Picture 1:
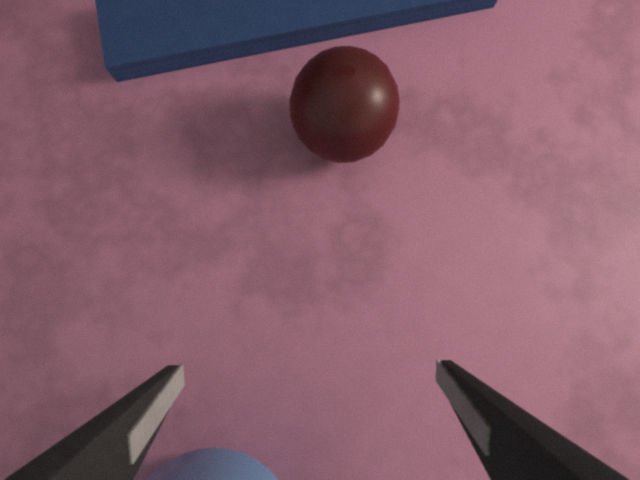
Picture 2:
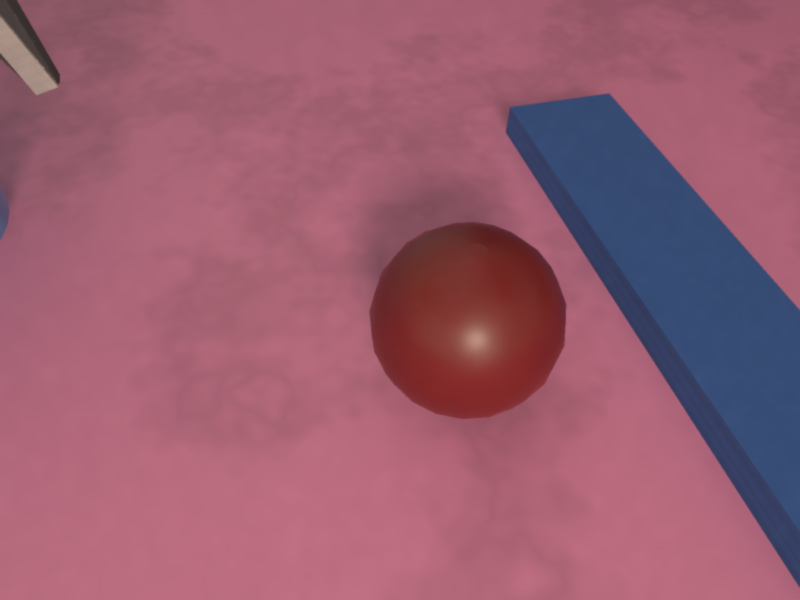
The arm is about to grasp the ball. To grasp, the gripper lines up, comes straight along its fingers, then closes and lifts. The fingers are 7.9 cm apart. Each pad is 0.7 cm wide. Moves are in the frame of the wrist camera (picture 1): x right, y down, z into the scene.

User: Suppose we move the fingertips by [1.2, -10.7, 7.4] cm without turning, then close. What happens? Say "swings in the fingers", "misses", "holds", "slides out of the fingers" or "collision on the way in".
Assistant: holds
